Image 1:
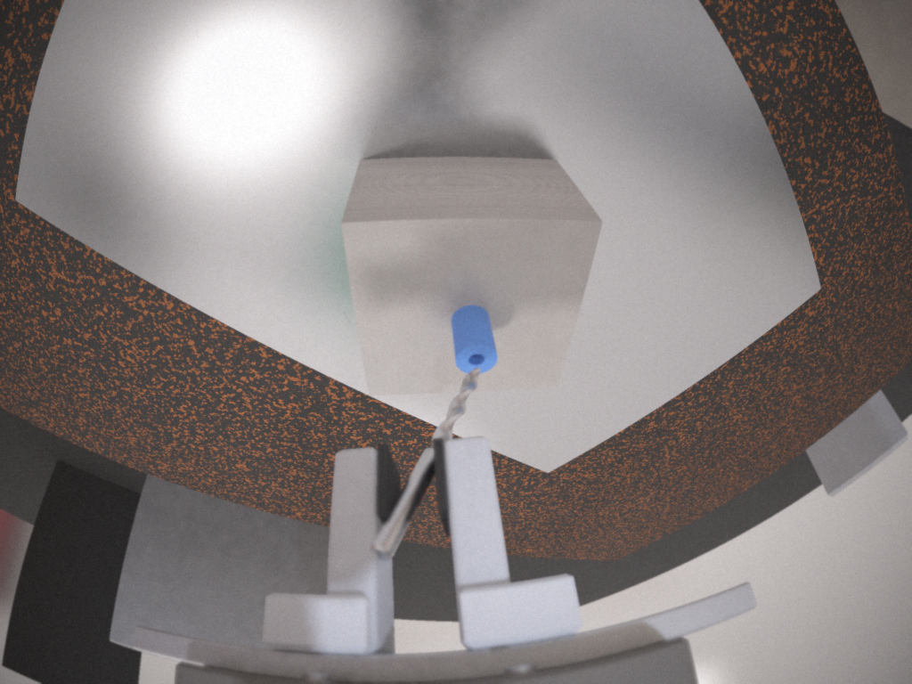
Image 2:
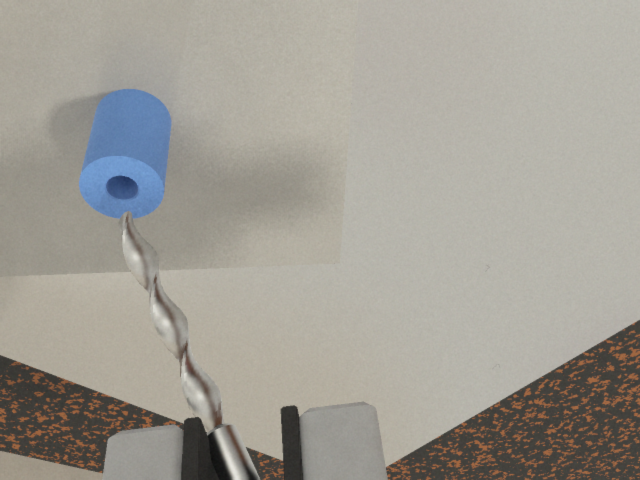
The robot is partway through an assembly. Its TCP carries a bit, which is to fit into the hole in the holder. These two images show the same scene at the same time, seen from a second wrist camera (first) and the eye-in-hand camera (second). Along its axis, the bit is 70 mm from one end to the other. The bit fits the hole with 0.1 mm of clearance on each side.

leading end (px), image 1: (476, 373)
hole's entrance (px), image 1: (476, 360)
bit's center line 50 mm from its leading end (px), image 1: (415, 487)
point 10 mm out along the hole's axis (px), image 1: (480, 383)
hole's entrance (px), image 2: (121, 188)
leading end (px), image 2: (125, 220)
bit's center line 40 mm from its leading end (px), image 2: (222, 441)
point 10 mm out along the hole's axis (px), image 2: (114, 229)
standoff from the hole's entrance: 6.7 mm
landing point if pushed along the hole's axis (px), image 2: (129, 194)
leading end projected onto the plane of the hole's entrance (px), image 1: (473, 357)
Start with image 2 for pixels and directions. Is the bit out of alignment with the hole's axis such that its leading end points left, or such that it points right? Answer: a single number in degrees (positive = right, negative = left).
-26
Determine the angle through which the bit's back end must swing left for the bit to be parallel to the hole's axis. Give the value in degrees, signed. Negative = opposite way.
26
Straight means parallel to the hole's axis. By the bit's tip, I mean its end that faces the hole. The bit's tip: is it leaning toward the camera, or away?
toward
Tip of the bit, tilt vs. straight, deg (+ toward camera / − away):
8°
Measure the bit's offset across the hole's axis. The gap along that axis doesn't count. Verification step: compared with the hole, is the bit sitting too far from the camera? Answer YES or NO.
YES
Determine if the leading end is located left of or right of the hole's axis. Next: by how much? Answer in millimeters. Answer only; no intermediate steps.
right, 1.3 mm
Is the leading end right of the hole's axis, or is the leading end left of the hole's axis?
right
